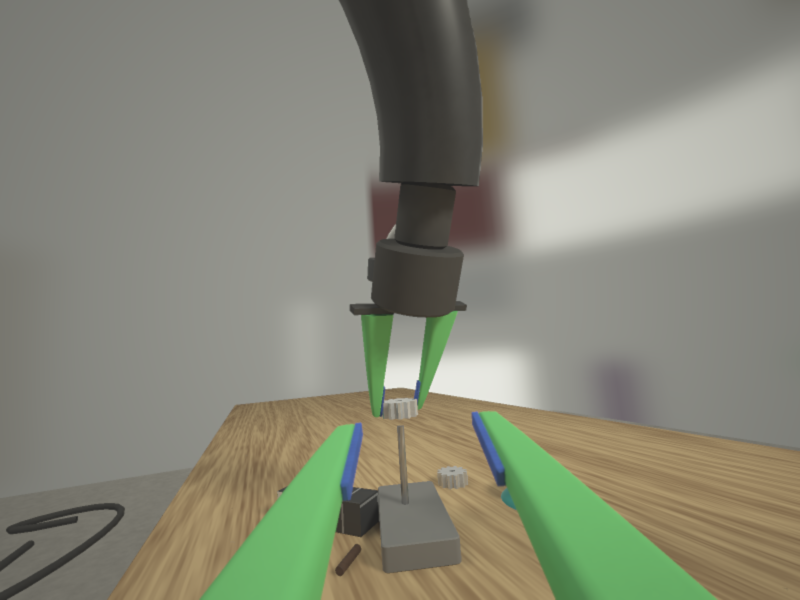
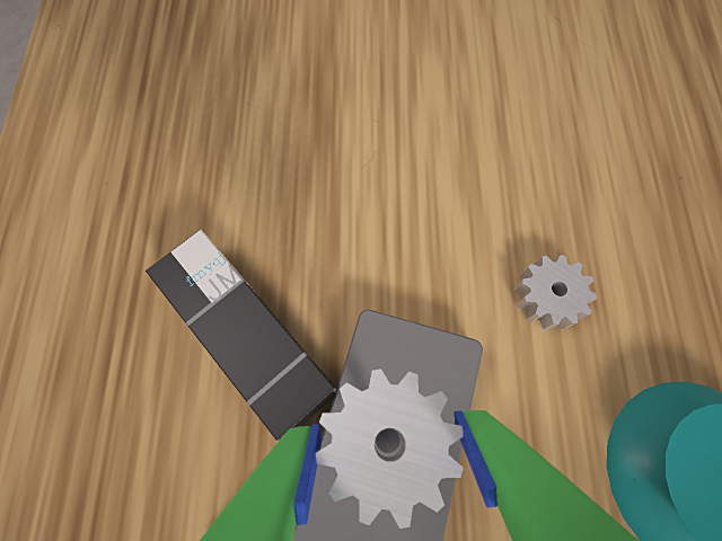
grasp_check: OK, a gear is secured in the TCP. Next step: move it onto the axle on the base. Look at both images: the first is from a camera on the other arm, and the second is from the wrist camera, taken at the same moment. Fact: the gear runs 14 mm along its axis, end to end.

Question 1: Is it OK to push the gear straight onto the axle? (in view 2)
Yes. It's lined up and straight, so push it straight on.
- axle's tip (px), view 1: (400, 426)
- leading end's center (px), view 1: (399, 416)
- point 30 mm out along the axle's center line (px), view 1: (398, 392)
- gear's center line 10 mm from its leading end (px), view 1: (398, 404)
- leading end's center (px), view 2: (388, 441)
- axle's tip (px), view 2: (387, 440)
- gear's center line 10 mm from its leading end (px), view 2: (389, 443)
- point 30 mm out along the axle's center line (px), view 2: (392, 445)
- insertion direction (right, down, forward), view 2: [0.02, 0.32, 0.95]
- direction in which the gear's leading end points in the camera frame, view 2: [0.02, 0.32, 0.95]
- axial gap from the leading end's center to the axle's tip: 9 mm
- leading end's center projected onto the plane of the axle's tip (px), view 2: (387, 440)
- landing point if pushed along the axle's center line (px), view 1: (400, 426)
